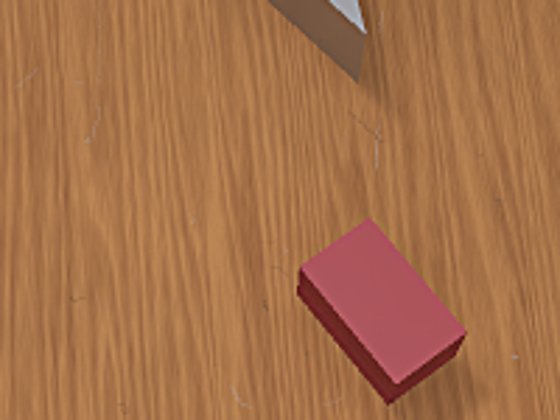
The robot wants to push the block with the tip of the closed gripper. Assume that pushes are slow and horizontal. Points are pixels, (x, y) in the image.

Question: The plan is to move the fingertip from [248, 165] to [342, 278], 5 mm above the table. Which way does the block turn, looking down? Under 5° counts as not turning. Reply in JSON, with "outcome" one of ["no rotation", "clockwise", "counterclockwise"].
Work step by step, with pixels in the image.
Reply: In the image, it goes mostly down.
The center of mass is at [378, 312]. Projected to the push's height, it's at [376, 320].
The push's line passes through the center of mass.
Pushing down, through the center of mass, slides it with almost no turn.
Answer: {"outcome": "no rotation"}
